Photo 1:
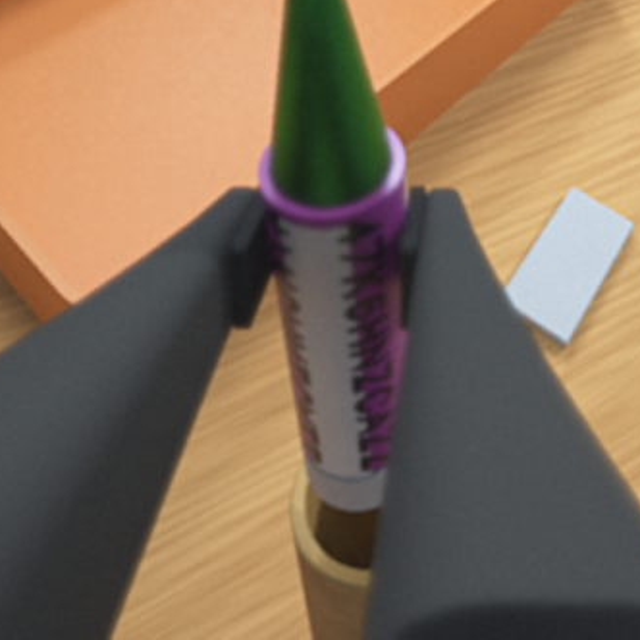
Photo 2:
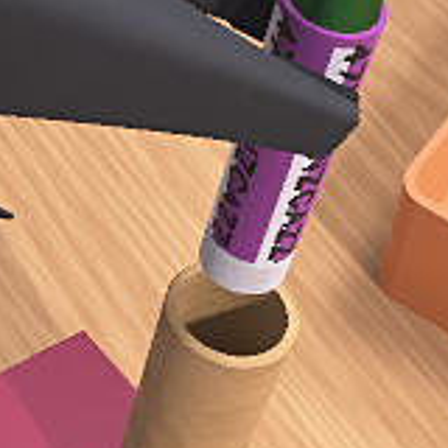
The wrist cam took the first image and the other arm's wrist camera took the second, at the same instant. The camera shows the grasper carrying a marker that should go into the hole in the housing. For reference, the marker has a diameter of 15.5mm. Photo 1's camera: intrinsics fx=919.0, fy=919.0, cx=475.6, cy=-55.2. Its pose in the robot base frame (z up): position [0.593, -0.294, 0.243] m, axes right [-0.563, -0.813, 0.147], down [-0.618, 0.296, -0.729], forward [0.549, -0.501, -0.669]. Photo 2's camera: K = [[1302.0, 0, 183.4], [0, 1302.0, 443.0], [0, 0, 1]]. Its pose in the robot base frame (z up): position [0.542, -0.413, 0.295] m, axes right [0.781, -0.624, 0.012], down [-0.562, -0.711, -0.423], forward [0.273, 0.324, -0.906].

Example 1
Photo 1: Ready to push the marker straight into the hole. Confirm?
Yes. It's lined up and straight, so push it straight in.
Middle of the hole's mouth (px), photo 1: [376, 492]
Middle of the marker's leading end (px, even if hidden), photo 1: [361, 455]
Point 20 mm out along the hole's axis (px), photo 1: [368, 410]
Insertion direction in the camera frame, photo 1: [-0.01, 0.86, 0.52]
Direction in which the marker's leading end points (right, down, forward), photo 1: [-0.01, 0.86, 0.52]
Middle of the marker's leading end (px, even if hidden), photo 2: [241, 263]
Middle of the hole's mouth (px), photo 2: [233, 310]
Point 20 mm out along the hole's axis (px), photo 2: [260, 235]
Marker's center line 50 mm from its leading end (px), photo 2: [324, 29]
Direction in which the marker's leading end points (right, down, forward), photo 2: [-0.20, 0.55, 0.81]
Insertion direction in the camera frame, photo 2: [-0.20, 0.55, 0.81]
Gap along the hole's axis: 11.3 mm
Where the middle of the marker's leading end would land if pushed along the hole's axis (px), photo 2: [226, 304]
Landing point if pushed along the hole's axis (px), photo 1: [366, 500]
